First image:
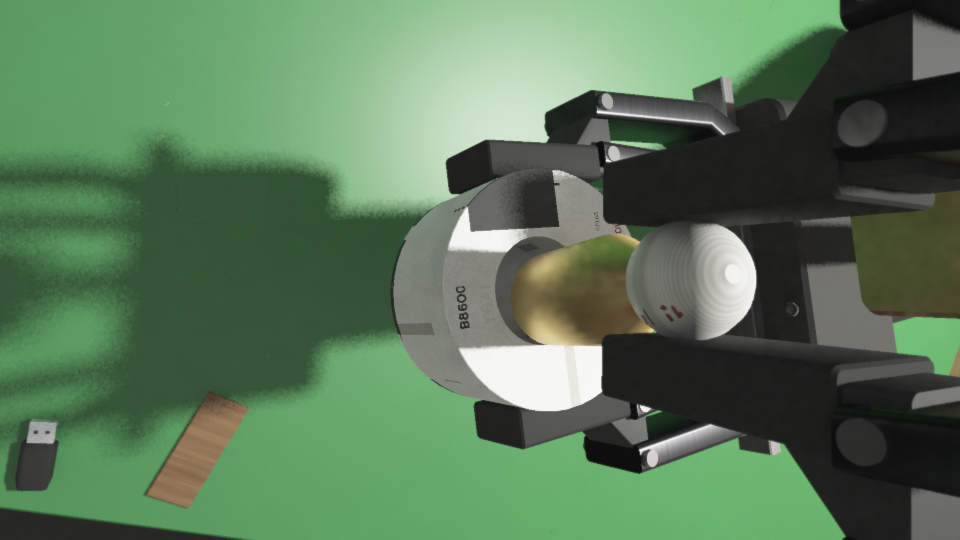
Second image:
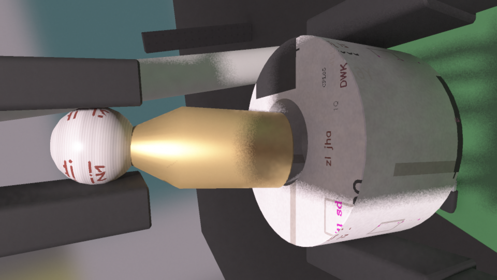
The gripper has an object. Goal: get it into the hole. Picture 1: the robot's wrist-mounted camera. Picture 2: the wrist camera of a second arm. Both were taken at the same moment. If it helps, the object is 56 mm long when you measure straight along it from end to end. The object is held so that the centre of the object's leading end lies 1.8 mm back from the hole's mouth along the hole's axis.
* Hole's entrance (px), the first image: [542, 290]
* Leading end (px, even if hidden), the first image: [552, 298]
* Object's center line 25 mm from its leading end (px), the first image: [611, 290]
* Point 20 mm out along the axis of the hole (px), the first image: [599, 284]
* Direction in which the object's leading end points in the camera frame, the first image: [-0.33, 0.11, 0.94]
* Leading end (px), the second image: [279, 150]
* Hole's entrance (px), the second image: [282, 142]
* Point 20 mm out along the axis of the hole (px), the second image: [216, 142]
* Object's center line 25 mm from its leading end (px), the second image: [189, 147]
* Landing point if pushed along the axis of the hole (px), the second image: [284, 150]
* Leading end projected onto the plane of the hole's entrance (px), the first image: [548, 299]

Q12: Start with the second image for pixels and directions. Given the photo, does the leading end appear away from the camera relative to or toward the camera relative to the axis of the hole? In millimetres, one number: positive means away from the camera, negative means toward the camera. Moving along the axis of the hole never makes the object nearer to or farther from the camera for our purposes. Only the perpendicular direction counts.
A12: -1.3

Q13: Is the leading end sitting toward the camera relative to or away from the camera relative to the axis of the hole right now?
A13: Toward

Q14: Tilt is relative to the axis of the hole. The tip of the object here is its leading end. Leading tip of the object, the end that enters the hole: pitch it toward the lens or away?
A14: Away

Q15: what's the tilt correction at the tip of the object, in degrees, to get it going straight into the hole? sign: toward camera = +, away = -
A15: -9.2°

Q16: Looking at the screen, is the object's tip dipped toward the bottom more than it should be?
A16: Yes

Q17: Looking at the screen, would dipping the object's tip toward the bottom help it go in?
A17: No
